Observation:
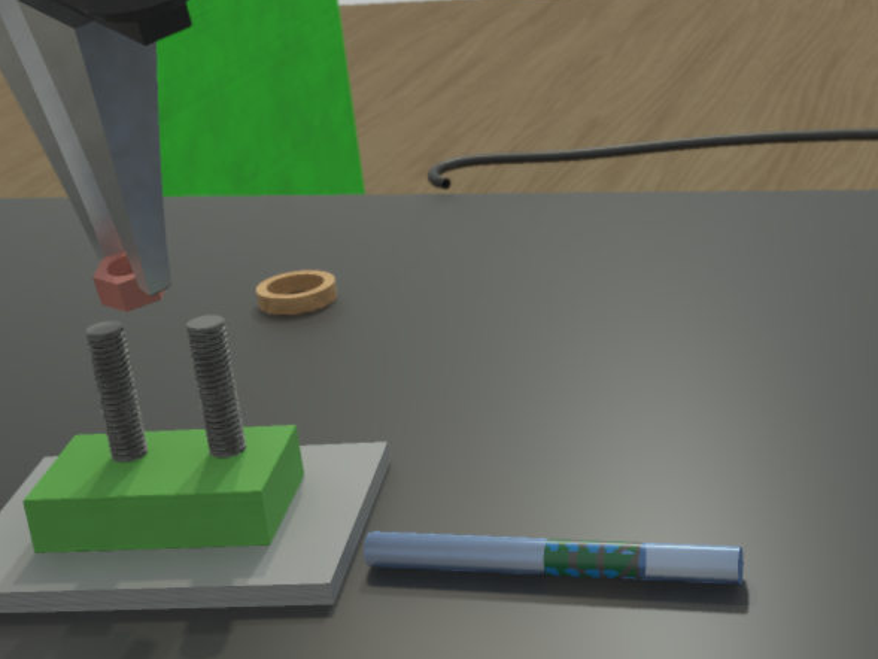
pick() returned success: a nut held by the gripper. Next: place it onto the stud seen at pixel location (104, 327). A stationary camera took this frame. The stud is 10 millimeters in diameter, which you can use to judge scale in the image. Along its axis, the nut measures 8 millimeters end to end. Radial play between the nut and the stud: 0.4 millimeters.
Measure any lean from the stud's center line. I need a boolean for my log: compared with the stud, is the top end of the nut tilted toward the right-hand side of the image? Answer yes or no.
no
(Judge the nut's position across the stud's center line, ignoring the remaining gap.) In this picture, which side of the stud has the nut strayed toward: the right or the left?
It has strayed toward the right.
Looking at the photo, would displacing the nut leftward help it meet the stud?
Yes
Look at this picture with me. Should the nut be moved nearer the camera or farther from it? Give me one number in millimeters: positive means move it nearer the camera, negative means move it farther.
+3 mm
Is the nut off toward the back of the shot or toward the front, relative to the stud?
Toward the back
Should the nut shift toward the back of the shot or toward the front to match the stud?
Toward the front
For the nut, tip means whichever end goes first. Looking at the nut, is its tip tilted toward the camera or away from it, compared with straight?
away
